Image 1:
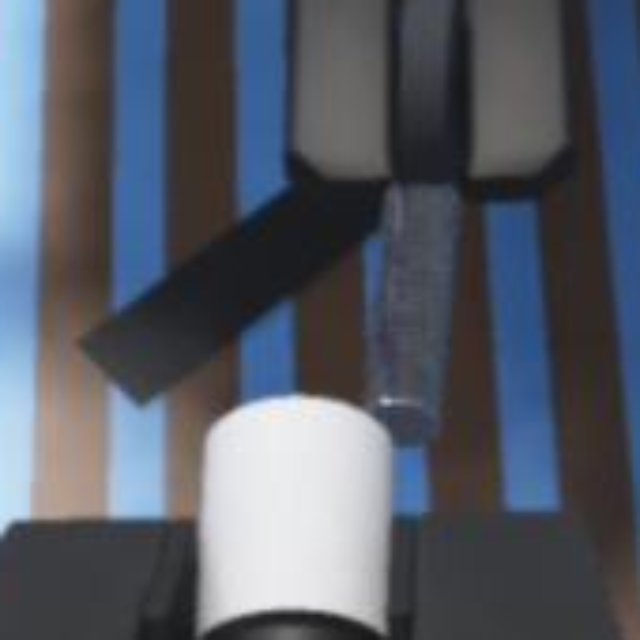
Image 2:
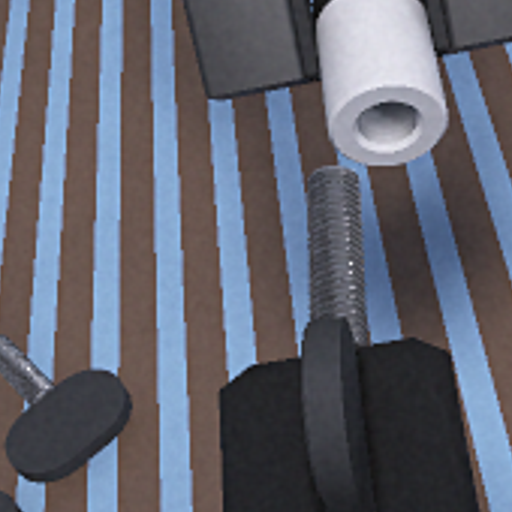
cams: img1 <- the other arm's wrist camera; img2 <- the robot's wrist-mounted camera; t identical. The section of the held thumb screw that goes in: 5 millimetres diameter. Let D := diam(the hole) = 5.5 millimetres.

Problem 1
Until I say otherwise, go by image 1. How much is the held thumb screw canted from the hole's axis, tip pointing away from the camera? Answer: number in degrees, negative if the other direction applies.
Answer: -4
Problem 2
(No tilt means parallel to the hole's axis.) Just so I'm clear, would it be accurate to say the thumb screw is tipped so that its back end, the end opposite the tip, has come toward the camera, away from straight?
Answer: No
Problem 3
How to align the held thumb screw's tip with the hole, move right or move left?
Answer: Left
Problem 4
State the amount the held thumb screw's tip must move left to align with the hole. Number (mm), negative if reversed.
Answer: 6
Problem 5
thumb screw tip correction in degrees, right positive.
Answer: 5
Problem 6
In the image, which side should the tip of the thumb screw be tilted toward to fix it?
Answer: Right
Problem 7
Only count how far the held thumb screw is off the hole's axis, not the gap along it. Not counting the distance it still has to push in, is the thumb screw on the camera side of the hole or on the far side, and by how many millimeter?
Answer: On the far side, 2 mm.
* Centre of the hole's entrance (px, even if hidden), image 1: [299, 444]
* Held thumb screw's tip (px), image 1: [399, 426]
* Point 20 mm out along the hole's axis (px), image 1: [307, 172]
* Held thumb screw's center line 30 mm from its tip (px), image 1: [437, 67]
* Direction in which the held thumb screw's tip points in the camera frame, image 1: [-0.07, 0.76, -0.65]
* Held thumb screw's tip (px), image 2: [333, 181]
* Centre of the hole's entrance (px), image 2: [388, 127]
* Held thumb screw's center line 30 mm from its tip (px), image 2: [343, 488]
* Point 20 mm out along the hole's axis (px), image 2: [418, 302]
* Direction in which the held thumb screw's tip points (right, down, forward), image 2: [-0.02, -0.82, 0.57]
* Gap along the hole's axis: 3 mm
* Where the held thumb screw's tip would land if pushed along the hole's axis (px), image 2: [330, 158]
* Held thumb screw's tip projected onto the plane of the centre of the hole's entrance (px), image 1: [399, 466]
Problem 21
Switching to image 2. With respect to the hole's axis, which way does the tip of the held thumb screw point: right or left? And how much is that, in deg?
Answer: Right, 4°
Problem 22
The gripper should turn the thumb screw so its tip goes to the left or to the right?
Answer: So the tip goes to the left.
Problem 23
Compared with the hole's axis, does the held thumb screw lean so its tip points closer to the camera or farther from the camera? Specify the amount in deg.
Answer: Closer, 5°
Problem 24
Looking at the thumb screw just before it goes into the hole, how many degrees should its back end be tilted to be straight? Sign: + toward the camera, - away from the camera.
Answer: +5°
